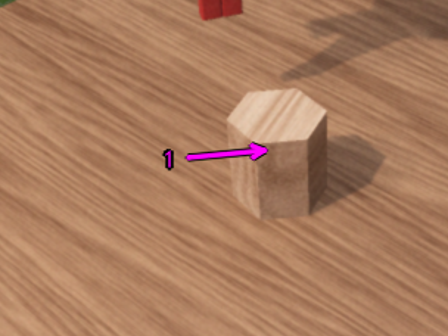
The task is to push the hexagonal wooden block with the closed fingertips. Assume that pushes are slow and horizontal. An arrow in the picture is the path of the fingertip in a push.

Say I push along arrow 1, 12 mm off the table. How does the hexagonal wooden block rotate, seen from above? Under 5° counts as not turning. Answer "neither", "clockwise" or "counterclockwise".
clockwise
